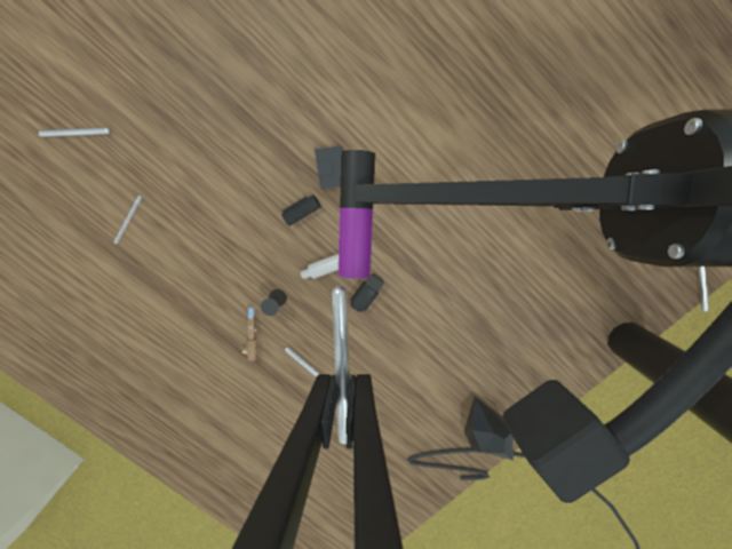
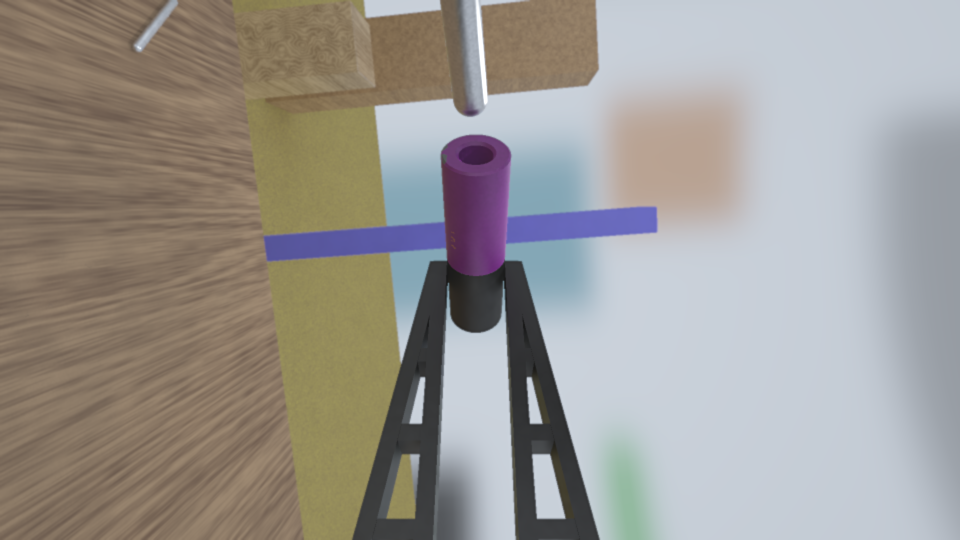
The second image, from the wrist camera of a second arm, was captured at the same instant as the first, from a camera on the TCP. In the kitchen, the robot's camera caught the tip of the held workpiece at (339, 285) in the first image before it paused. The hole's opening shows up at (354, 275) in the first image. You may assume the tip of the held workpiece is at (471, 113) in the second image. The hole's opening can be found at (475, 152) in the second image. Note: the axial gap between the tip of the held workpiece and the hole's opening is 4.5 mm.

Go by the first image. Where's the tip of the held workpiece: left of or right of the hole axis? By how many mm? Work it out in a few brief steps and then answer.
Tip at (339, 285), hole at (354, 275)
Gap along the axis ≈ 4.5 mm
Pushed straight in, it lands at (339, 274)
Its miss has a component of 14.5 px left
Scale that way ≈ 2.49 px/mm
Offset = 14.5 / 2.49 = 5.8 mm
=> 5.8 mm left
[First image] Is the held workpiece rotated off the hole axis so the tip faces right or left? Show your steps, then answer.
Tip at (339, 285)
50 mm back along its center line: (343, 395)
If it were straight, that would be at (336, 400)
The difference has a component of 7.3 px right
At about 2.31 px/mm, that's 7.3 / 2.31 = 3.2 mm
Its rear end leans asin(3.2 / 50) = 4° that way, so its tip points left
=> Left
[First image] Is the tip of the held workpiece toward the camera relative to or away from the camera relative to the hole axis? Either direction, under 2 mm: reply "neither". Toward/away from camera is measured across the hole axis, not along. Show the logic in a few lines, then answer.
The first image: tip at (339, 285), hole at (354, 275)
The second image: tip at (471, 113), hole at (475, 152)
Let g be the gap along the axis, d the offset away from the first image's camera, and s the offset to the right in the first image
s ≈ -5.8 mm
In the first image it looks 4.2 mm out along the axis: 0.99 g - 0.17 d = 4.2
In the second image it looks -0.8 mm across the axis (right is positive): -1.0 d - 0.08 s = -0.8
Solving: g = 4.5 mm, d = 1.3 mm
=> neither
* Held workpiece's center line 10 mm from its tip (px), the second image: (466, 62)
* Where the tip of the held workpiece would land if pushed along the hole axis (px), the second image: (471, 134)
